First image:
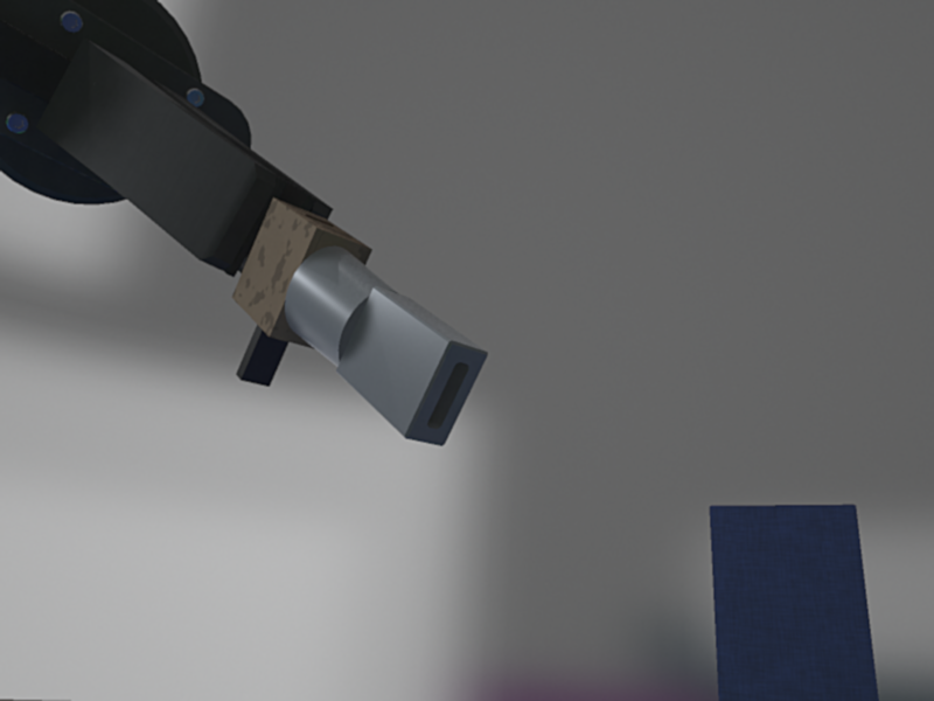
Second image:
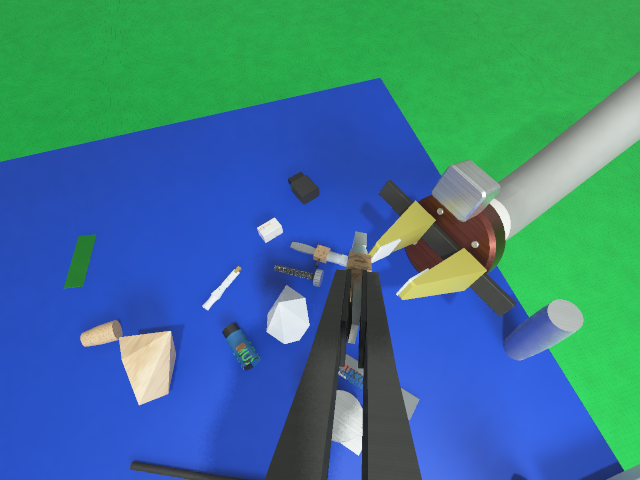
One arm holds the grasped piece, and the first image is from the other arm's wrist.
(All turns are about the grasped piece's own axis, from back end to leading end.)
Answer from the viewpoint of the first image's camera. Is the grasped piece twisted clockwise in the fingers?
no
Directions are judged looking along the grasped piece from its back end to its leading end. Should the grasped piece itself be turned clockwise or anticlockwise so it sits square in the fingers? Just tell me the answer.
anticlockwise
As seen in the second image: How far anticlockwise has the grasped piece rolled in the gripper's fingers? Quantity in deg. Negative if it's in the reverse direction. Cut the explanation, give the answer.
-7.1
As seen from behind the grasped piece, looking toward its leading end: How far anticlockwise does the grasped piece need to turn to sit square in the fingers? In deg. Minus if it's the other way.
+7.1
